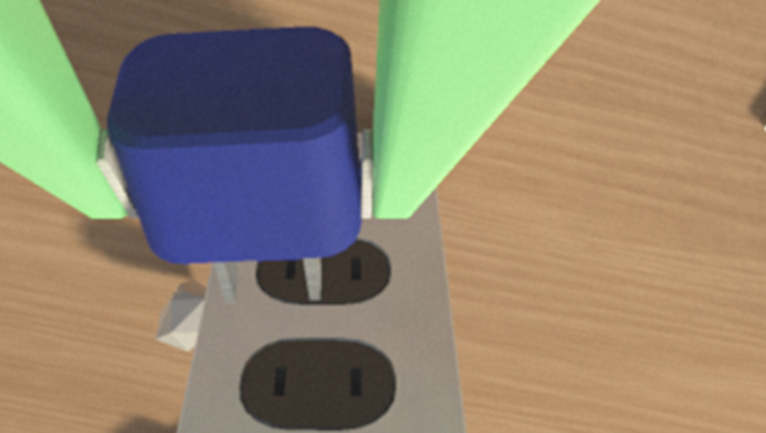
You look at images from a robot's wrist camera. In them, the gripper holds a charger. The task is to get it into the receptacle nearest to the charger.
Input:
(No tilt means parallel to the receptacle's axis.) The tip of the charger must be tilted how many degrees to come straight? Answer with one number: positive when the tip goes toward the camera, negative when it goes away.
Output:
+11°

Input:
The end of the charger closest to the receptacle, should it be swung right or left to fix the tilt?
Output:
It should be swung left.

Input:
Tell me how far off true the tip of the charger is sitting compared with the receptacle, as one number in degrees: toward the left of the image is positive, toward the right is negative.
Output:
-5°

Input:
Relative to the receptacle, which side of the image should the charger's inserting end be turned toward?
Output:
Left

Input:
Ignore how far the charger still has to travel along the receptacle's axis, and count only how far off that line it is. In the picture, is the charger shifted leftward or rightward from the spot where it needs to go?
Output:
It's shifted leftward.

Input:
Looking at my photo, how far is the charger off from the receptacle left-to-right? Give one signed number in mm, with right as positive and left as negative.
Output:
-6 mm

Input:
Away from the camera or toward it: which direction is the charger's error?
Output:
Toward the camera.
